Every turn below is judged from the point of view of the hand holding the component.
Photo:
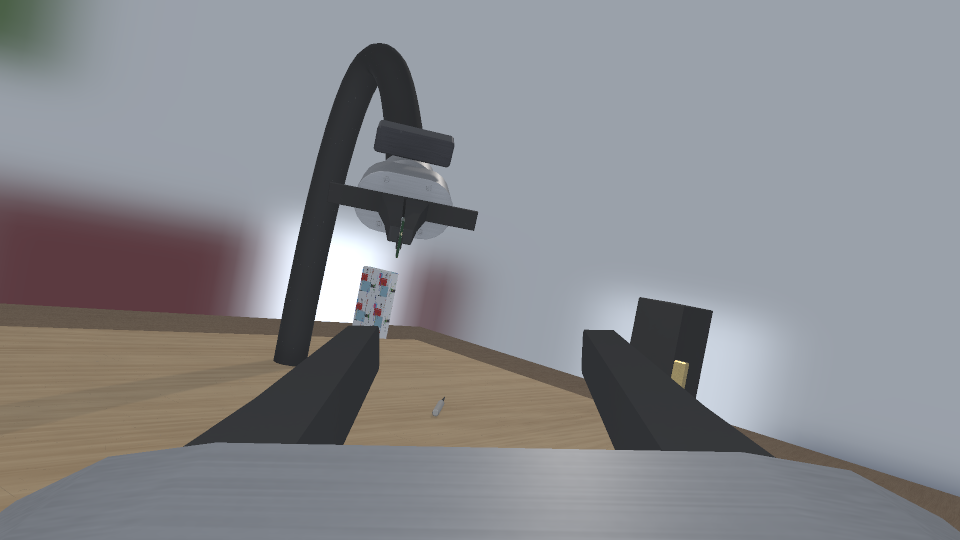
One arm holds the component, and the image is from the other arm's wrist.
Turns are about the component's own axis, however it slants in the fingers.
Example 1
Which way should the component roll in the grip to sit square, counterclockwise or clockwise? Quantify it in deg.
0.0°

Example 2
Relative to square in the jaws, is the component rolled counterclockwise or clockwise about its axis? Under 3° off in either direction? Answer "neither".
neither
